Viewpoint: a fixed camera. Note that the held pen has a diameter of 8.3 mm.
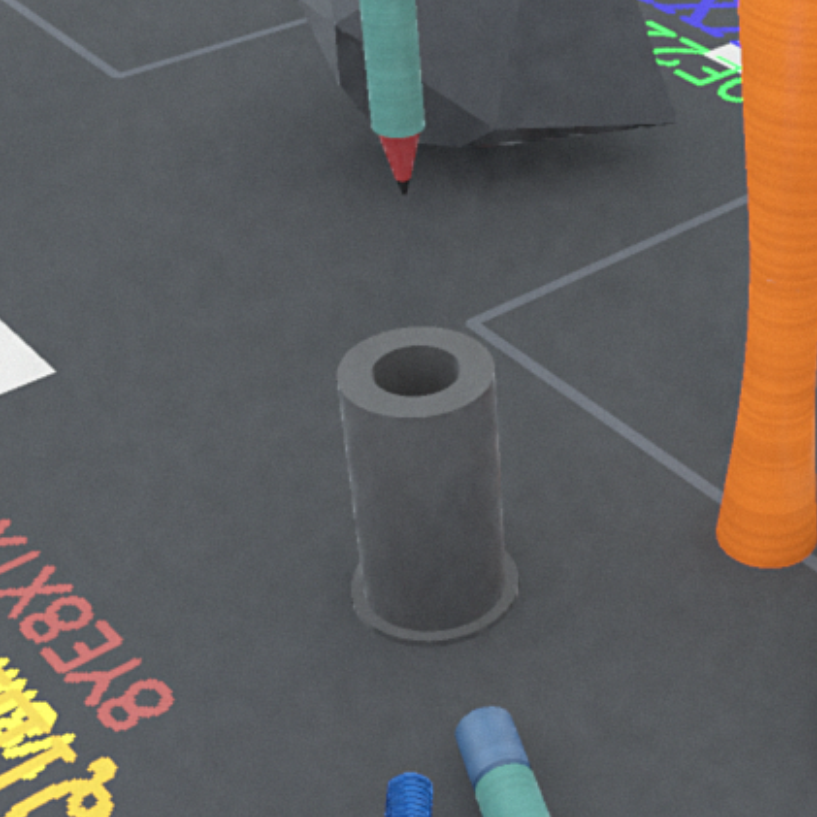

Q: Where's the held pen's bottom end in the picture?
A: [404, 194]
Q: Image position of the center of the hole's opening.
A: [416, 370]
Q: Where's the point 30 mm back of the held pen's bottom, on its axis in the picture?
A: [389, 22]
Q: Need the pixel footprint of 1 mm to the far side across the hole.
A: 4.1
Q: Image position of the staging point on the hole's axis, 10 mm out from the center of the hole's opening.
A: [411, 312]
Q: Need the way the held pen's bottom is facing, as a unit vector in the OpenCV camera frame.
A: [-0.05, 0.78, 0.63]
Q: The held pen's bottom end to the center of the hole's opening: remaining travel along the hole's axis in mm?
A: 1.2 mm
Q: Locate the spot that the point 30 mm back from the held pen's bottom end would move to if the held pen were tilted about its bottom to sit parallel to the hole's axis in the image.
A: [389, 22]
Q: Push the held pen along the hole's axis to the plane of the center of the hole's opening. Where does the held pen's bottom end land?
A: [404, 200]
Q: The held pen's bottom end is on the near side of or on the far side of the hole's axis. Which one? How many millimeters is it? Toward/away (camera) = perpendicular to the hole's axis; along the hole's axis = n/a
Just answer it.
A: Far side, 48.6 mm
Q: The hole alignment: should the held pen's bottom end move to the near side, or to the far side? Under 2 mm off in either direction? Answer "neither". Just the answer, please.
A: Near side
